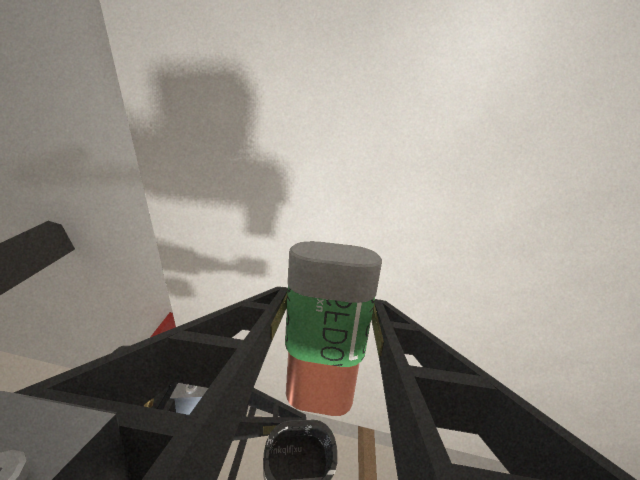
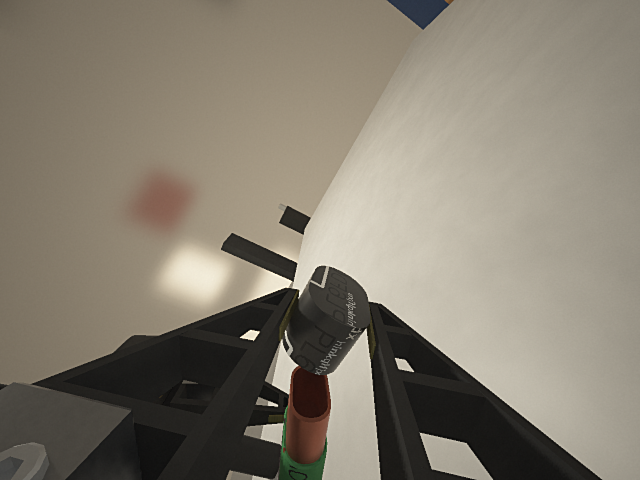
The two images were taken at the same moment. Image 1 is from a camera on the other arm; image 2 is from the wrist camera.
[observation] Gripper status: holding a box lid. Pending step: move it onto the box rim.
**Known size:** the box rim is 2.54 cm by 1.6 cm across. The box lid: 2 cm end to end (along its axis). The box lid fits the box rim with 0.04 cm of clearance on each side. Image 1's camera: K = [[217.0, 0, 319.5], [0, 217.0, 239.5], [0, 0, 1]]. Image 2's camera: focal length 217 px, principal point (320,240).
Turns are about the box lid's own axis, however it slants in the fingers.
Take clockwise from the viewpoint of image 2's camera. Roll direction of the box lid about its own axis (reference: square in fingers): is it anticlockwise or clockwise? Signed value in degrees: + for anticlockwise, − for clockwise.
0
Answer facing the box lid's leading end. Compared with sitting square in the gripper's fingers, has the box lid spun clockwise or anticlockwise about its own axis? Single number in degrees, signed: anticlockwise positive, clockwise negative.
0
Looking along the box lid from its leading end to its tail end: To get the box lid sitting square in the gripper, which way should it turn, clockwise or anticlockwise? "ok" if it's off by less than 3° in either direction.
ok
